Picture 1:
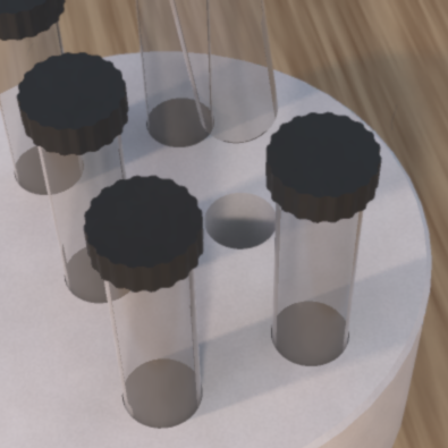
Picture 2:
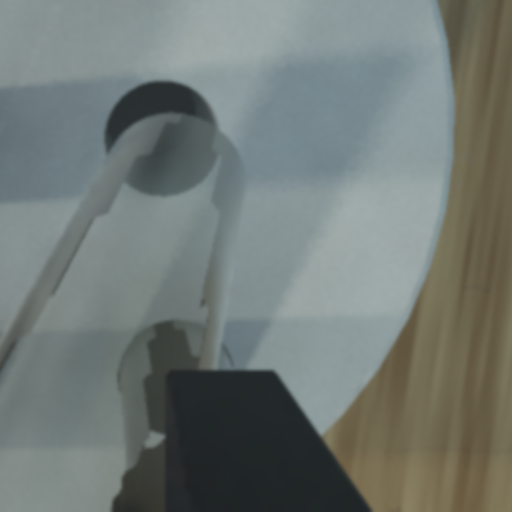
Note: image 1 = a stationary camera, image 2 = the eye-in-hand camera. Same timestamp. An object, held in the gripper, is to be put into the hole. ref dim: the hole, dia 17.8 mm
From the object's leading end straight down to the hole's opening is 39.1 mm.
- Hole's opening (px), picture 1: (240, 220)
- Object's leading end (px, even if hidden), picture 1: (238, 111)
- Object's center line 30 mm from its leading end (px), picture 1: (222, 29)
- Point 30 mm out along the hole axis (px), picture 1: (240, 136)
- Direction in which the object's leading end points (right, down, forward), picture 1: [0.14, 0.41, 0.90]
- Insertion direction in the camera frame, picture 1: [0.03, 0.59, 0.80]
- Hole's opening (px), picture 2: (162, 138)
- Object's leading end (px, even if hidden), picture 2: (175, 180)
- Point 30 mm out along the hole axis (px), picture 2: (175, 163)
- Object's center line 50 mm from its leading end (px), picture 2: (110, 359)
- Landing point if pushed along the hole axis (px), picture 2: (158, 144)
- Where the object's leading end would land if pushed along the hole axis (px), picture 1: (239, 223)
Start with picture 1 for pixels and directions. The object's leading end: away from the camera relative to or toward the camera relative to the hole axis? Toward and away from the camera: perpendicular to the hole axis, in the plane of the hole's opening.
Toward
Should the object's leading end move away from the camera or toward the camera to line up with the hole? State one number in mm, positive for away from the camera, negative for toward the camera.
1.0
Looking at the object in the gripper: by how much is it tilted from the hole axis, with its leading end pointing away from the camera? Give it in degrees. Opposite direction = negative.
12
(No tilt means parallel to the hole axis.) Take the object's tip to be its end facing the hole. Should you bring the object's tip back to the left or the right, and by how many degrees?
The left, 6°
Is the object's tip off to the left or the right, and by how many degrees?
The right, 6°
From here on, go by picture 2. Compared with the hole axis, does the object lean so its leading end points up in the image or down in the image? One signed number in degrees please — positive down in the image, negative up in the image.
-9
